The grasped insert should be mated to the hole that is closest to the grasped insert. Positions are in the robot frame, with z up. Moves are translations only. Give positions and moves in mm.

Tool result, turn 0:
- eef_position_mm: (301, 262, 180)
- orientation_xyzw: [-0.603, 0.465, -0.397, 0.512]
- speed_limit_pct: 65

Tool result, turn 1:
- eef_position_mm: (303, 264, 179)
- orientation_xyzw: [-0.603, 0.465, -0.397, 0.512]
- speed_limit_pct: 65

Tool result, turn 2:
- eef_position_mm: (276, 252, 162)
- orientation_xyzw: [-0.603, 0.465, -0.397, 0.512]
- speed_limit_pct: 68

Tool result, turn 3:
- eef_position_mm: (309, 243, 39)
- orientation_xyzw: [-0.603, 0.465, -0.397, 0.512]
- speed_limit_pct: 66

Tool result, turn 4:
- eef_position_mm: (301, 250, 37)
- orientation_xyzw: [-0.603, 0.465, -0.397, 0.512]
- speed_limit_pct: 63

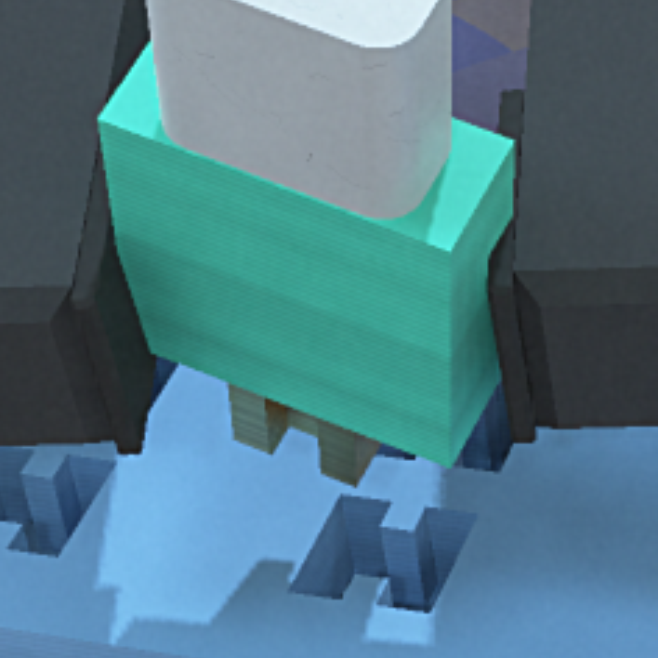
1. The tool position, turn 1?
(303, 264, 179)
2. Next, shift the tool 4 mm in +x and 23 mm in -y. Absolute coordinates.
(305, 227, 37)
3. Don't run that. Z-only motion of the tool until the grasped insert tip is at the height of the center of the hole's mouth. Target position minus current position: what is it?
(0, 0, -10)
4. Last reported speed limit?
63%
